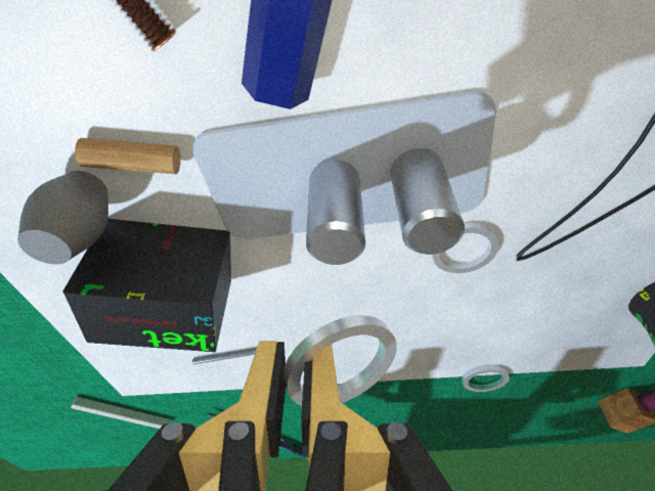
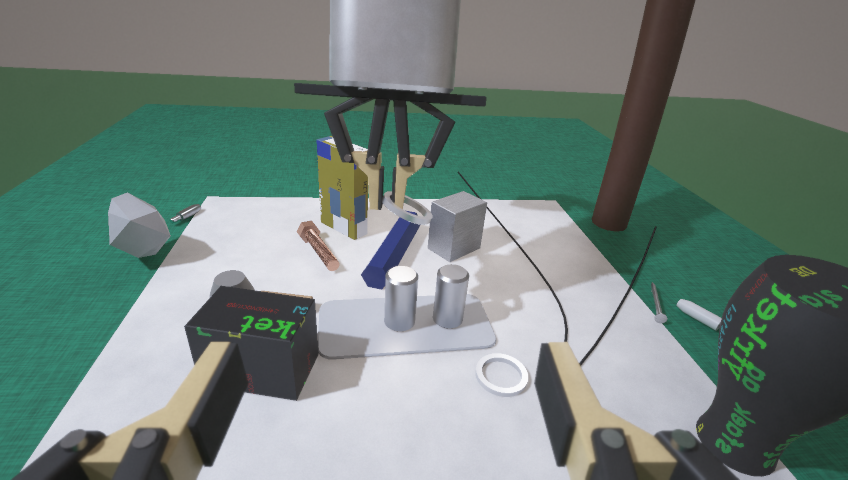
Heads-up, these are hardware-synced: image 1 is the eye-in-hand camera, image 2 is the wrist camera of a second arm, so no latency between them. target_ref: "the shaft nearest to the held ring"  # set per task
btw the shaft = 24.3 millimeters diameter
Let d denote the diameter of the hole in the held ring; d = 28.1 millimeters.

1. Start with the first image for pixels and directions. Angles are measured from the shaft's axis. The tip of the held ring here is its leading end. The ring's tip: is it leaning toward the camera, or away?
away
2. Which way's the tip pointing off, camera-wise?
Away from the camera.
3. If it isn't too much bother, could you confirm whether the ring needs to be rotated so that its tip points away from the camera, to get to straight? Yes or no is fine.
No
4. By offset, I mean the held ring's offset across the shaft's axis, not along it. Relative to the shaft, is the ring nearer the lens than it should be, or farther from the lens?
Nearer
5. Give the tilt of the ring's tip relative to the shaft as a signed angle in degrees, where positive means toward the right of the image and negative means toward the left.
-22°
